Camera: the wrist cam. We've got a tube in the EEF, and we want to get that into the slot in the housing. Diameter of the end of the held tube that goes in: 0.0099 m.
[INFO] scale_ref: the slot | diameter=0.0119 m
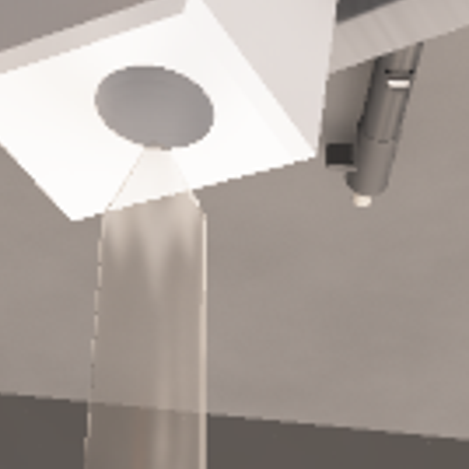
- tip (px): [156, 150]
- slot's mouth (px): [154, 108]
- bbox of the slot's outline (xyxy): [94, 64, 214, 149]
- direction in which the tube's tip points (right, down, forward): [0.03, -0.70, 0.71]
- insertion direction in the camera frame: [0.18, -0.68, 0.71]
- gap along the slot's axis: 0.3 mm
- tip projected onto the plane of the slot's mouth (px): [157, 147]

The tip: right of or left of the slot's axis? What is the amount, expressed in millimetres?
1.2 mm right

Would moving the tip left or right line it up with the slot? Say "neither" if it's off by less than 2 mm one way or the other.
neither

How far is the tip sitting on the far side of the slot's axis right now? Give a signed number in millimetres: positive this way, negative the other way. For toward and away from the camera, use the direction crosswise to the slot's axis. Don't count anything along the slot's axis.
5.6

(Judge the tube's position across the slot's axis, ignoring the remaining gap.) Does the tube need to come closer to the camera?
Yes.
